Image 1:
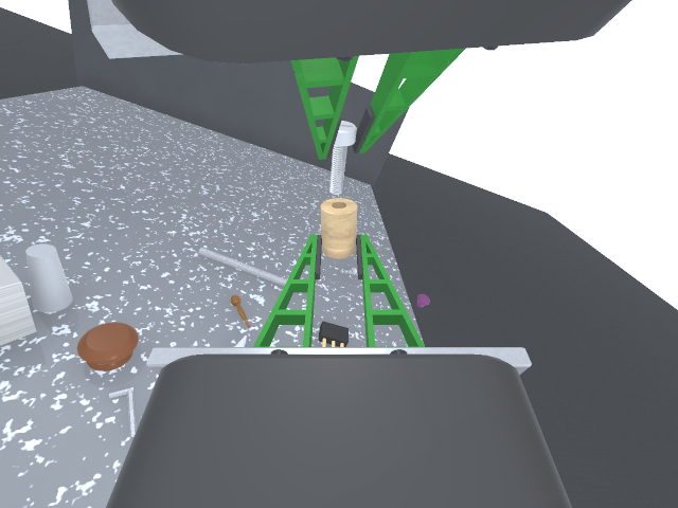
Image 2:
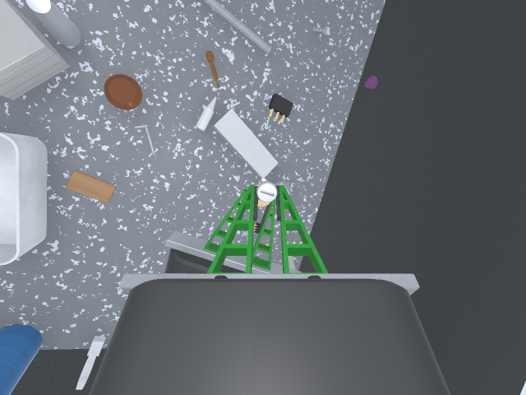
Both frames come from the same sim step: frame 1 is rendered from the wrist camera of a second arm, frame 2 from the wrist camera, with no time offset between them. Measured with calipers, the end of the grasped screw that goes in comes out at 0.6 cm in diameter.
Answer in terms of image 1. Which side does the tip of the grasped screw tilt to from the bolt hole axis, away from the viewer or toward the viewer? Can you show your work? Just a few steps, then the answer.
If it were straight, the grasped screw would be seen about 67° from end-on
It's seen about 58° from end-on
Its tail end leans 67 - 58 = 9° toward the viewer, so its tip points away from the viewer
Answer: away
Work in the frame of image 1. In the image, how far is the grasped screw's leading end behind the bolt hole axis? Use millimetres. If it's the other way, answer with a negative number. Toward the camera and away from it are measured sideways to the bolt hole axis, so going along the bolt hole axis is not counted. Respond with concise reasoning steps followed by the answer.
Tip at (335, 191), bolt hole at (339, 205)
Gap along the axis ≈ 2.4 mm
Pushed straight in, it lands at (335, 196)
Its miss has a component of 8.8 px away from the viewer
Scale that way ≈ 0.95 px/mm
Offset = 8.8 / 0.95 = 9.3 mm
Answer: 9.3
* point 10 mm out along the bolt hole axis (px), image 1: (339, 183)
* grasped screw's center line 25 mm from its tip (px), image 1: (341, 136)
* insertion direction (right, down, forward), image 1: [0.00, 0.82, 0.57]
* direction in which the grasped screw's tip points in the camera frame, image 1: [-0.10, 0.72, 0.69]
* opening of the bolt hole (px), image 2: (261, 195)
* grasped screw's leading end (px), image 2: (263, 182)
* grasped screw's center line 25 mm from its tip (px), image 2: (266, 191)
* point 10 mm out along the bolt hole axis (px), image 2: (261, 196)
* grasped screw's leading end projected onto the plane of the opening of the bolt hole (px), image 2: (263, 182)
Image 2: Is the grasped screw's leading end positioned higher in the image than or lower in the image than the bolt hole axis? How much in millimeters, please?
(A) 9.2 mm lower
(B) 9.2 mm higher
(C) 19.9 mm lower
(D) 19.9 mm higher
B
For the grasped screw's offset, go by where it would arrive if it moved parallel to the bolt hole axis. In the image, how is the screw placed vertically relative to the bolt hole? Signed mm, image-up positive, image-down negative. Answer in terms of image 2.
+9.2 mm
